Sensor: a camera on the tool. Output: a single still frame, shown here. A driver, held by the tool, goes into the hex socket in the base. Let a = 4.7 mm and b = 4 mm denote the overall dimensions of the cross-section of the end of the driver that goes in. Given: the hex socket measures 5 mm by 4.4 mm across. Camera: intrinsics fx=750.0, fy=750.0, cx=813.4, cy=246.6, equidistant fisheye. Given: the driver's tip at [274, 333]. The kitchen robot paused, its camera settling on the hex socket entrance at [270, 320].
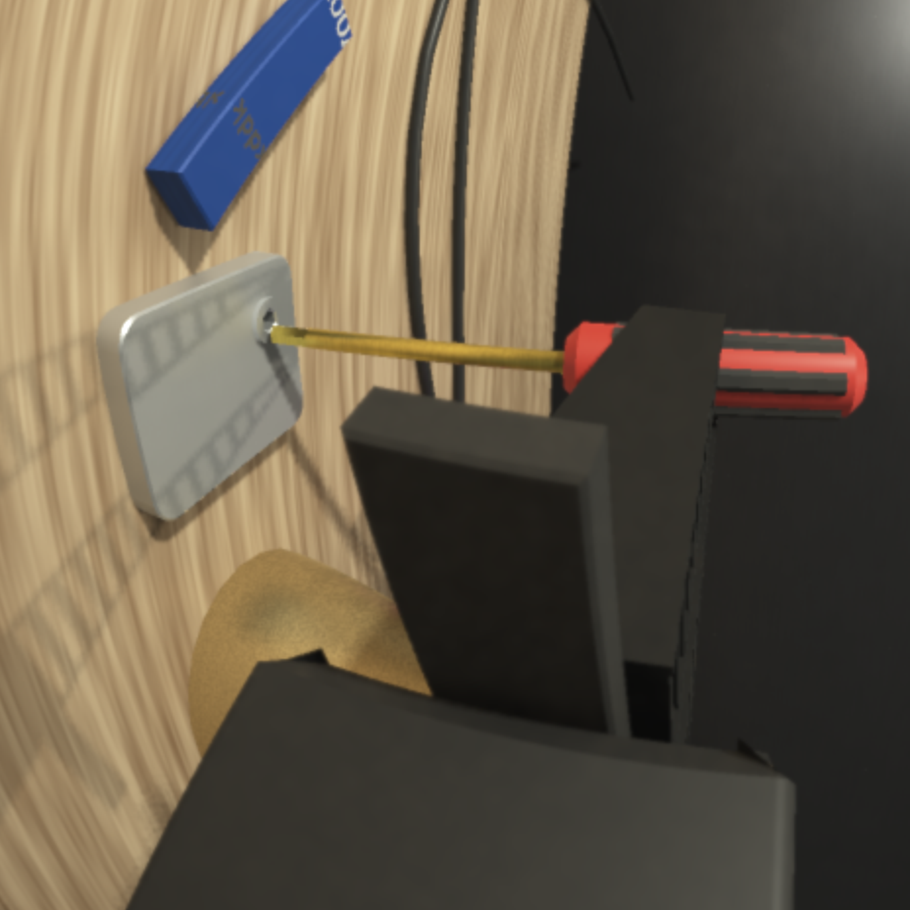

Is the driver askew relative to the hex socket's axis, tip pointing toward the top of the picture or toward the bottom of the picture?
down
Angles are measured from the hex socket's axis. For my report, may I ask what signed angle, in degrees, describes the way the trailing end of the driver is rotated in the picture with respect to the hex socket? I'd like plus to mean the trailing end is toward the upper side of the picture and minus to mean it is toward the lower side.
+4°
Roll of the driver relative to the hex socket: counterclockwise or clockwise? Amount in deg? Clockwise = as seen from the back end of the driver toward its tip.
Hard to tell from this view: somewhere between 1 degree counterclockwise and 41 degrees counterclockwise. A closer look or another angle would help.
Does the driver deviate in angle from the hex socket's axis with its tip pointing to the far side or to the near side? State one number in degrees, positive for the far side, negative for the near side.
-7
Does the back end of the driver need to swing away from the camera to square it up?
No
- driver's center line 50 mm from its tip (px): [469, 354]
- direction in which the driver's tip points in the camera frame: [-0.98, -0.07, -0.18]
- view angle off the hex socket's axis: 52 degrees
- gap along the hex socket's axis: 1.7 mm
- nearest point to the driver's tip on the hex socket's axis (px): [275, 322]
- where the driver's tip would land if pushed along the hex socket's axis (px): [268, 332]
